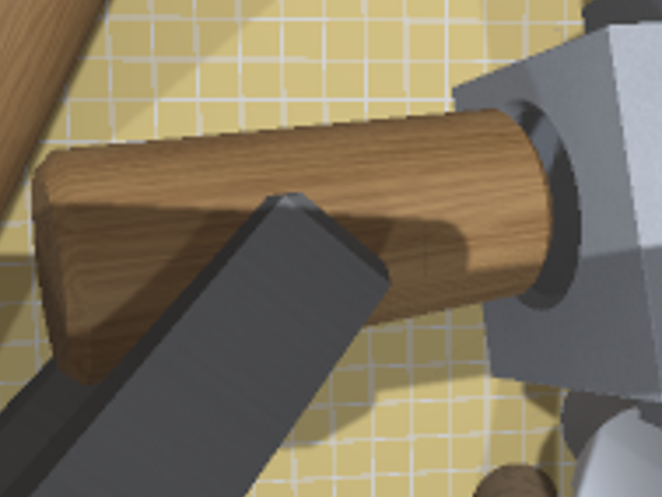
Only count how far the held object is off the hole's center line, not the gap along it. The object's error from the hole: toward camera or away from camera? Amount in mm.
Toward camera, 4.9 mm.

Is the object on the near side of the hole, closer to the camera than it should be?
Yes

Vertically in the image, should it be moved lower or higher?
Lower
